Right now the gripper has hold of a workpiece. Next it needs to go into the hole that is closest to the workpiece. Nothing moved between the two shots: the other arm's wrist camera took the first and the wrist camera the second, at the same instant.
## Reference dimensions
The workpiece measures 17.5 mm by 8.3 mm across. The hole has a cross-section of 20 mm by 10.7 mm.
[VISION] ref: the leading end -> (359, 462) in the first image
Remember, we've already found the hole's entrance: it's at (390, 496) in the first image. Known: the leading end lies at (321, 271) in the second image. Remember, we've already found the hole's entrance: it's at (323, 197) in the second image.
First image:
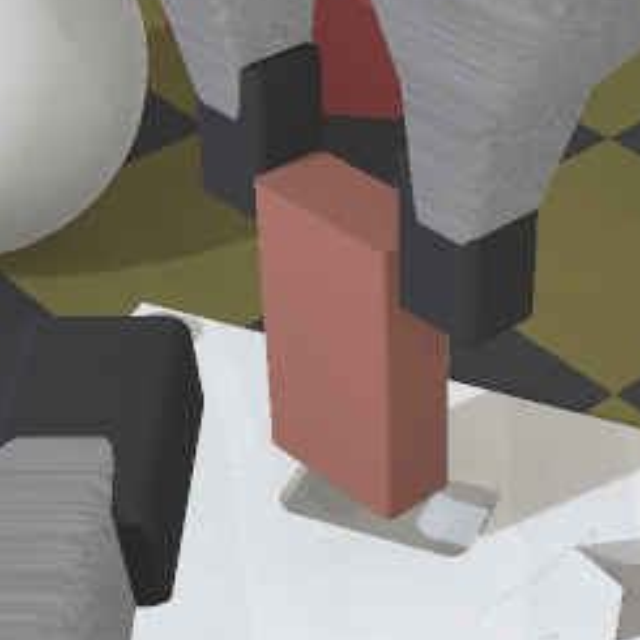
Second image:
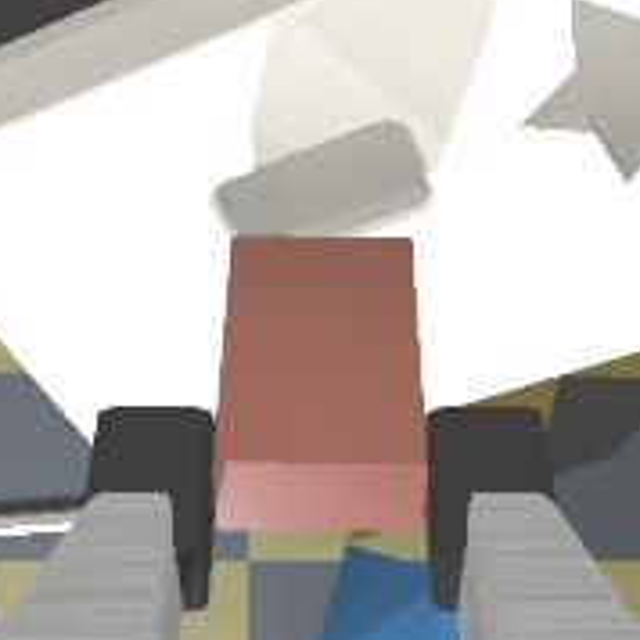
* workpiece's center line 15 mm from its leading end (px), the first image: (355, 337)
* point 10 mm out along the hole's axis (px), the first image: (387, 422)
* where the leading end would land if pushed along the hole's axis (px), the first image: (362, 511)
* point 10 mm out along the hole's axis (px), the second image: (326, 265)
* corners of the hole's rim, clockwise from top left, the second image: (208, 191), (398, 119), (436, 203), (255, 267)

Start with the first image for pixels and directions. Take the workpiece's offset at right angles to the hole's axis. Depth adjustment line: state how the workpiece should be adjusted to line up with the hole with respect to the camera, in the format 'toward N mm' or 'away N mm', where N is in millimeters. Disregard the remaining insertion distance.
away 2 mm

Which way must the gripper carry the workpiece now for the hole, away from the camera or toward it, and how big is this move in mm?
Away from the camera, 2 mm.
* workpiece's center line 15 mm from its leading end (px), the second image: (320, 375)
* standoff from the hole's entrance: 7 mm

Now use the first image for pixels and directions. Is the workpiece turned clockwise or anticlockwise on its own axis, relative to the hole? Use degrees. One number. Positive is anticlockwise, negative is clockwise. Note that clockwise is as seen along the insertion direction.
-23

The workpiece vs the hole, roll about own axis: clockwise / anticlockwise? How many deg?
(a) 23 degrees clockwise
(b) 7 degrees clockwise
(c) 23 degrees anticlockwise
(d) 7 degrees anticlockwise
a
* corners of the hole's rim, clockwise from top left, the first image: (324, 440), (500, 487), (461, 555), (279, 504)

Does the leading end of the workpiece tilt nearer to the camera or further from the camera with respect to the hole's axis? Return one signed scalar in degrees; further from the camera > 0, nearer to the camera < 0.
-4

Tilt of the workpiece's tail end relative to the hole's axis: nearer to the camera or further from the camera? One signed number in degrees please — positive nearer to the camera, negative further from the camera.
-4
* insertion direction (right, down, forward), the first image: [-0.02, 0.75, 0.67]
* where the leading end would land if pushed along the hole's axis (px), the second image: (319, 226)

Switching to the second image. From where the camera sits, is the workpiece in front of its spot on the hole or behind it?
behind

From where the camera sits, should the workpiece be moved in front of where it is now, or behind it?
in front
